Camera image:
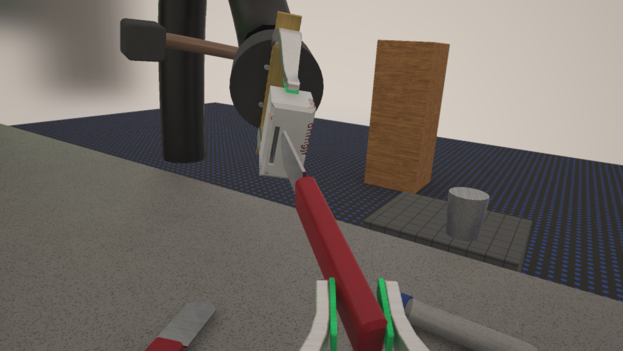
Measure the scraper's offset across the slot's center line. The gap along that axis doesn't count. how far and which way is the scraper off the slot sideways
5 mm right
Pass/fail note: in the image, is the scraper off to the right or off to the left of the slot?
Off to the right
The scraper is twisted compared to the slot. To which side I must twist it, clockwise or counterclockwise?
Clockwise
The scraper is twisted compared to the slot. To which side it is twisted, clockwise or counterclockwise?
Counterclockwise
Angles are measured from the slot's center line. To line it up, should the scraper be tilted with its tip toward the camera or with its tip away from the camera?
Tilt it 4.0° with its tip away from the camera.
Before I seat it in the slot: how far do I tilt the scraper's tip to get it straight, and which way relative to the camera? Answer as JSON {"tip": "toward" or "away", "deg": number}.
{"tip": "away", "deg": 4.0}
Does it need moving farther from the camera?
Yes.
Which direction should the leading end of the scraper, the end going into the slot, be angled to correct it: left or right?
right
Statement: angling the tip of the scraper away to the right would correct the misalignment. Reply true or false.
true
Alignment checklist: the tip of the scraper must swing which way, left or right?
right
